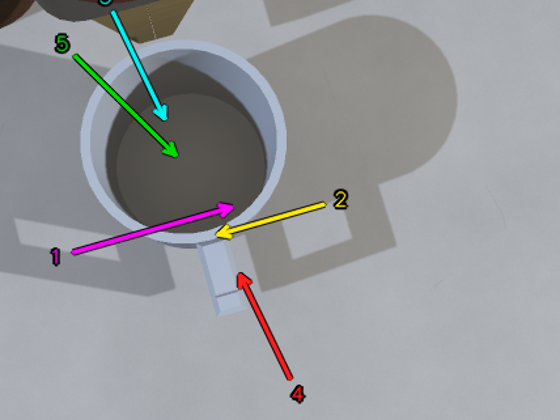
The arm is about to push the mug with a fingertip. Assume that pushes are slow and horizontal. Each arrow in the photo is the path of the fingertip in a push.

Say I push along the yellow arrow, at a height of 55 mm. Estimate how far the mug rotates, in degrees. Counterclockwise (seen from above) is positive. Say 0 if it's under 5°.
-31
